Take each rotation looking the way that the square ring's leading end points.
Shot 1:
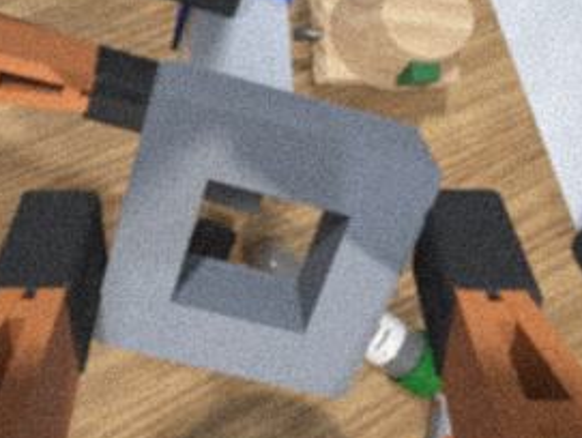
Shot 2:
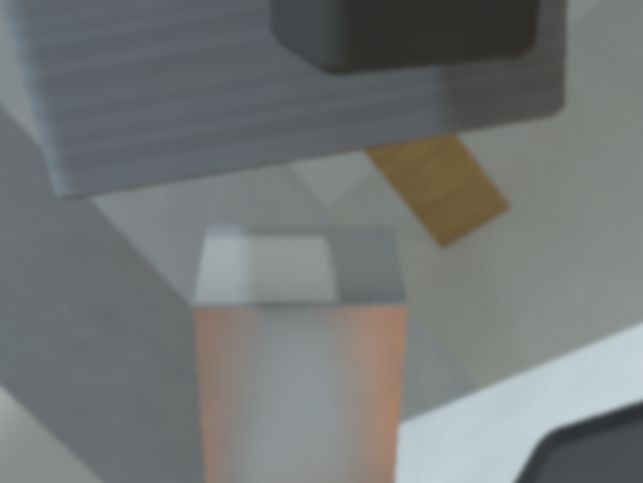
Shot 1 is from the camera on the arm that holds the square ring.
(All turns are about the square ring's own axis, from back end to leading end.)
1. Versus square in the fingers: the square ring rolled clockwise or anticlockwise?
Clockwise

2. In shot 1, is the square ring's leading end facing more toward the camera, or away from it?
Away

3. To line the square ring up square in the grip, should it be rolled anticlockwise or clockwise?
Anticlockwise
